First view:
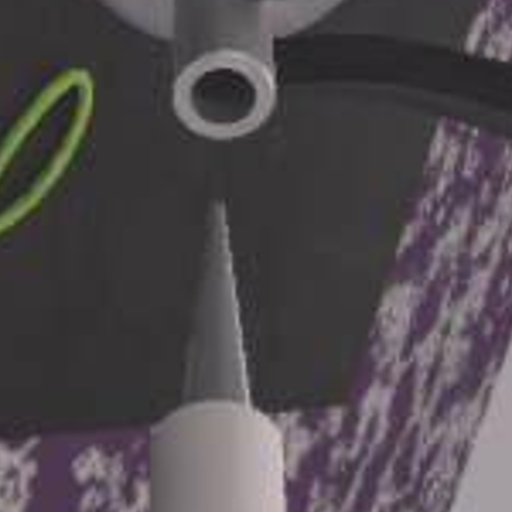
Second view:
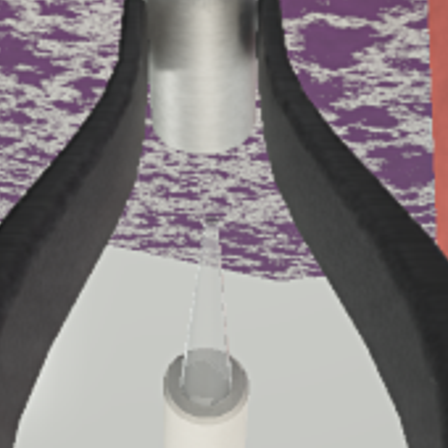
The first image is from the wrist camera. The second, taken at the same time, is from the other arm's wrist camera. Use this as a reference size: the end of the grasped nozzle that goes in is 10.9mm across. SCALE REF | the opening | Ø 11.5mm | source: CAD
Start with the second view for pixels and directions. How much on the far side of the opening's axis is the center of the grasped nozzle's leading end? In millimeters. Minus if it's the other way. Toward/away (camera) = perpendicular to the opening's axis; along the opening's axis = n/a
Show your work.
The second view: tip at (211, 220), opening at (203, 118)
The first view: tip at (216, 207), opening at (222, 97)
Let g be the gap along the axis, d the offset away from the second view's camera, and s the offset to the right in the second view
s ≈ 1.1 mm
In the second view it looks 18.8 mm out along the axis: 0.73 g - 0.68 d = 18.8
In the first view it looks -1.0 mm across the axis (right is positive): -1.0 d = -1.0
Solving: g = 26.7 mm, d = 1.0 mm
So: 1.0
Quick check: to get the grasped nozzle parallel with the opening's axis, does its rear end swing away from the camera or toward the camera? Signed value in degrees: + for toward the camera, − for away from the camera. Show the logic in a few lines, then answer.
Tip at (211, 220)
50 mm back along its center line: (206, 382)
If it were straight, that would be at (213, 382)
The difference has a component of 0.1 px away from the camera
At about 4.21 px/mm, that's 0.1 / 4.21 = 0.0 mm
Its rear end leans asin(0.0 / 50) = 0° that way
So: 0
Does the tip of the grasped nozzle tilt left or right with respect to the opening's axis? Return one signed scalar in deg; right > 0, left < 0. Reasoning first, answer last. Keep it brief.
Tip at (211, 220)
50 mm back along its center line: (206, 382)
If it were straight, that would be at (213, 382)
The difference has a component of 7.4 px left
At about 4.7 px/mm, that's 7.4 / 4.7 = 1.6 mm
Its rear end leans asin(1.6 / 50) = 2° that way, so its tip points right
So: 2
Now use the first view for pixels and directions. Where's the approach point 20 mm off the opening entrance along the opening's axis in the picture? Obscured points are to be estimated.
(223, 174)
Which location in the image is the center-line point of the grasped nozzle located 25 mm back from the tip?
(216, 315)
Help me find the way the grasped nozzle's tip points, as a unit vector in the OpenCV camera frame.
[0.01, -0.81, 0.58]
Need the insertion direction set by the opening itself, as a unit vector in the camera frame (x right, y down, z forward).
[0.01, -0.83, 0.56]
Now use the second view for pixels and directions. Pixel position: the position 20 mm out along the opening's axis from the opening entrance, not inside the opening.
(205, 200)
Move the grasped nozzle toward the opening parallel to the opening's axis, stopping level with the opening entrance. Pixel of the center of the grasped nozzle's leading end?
(209, 114)
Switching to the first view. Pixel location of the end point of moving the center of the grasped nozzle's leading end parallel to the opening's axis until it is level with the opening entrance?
(216, 102)
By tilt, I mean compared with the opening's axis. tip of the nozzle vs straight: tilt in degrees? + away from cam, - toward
+2°
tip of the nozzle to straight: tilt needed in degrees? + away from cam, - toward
-2°
